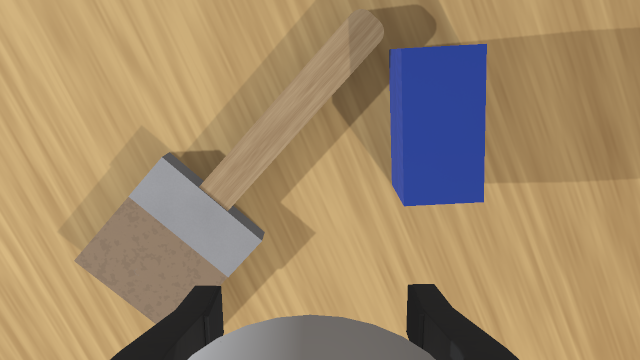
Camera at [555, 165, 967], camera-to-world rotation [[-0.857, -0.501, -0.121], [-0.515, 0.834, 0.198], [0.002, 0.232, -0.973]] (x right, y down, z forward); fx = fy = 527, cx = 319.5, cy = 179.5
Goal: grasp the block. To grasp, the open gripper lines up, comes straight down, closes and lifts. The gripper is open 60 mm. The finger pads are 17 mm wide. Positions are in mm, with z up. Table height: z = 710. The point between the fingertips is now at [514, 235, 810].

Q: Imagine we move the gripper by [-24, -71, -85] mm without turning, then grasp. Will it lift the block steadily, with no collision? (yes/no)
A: yes

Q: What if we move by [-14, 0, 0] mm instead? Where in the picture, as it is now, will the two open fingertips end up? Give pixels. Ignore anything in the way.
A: [260, 329] and [442, 328]

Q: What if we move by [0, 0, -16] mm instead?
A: [230, 288] and [399, 287]

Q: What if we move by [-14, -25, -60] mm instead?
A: [303, 213] and [443, 212]

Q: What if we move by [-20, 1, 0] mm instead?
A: [275, 340] and [457, 338]
